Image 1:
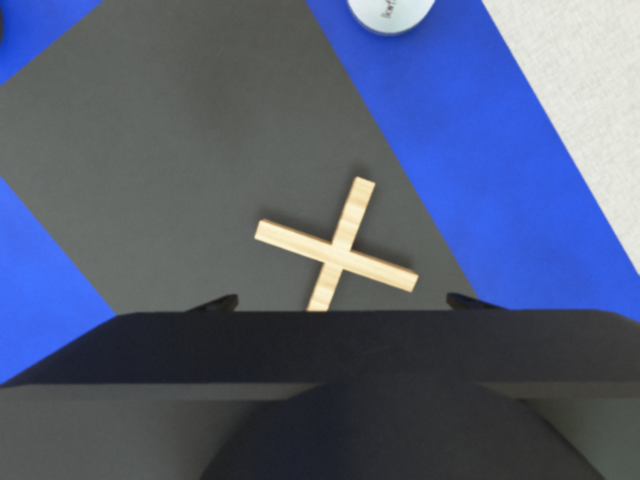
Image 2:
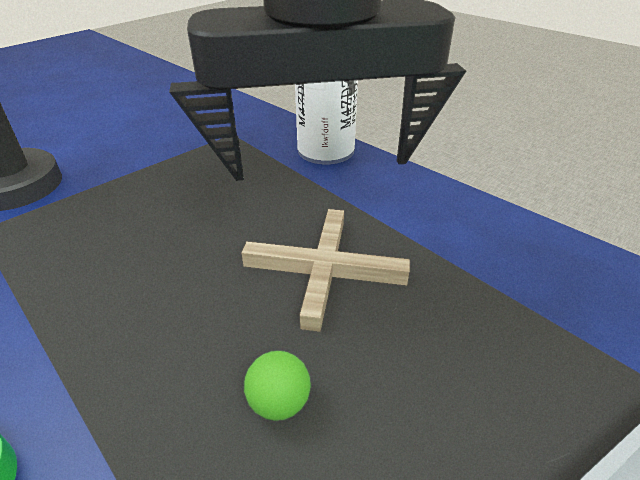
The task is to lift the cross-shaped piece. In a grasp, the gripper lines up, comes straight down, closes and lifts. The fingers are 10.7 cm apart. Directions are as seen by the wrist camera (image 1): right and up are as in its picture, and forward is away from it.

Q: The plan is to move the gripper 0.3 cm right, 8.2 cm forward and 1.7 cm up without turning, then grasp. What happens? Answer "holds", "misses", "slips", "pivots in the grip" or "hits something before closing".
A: holds

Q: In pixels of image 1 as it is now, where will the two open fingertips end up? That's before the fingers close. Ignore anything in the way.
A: (271, 256) and (403, 255)
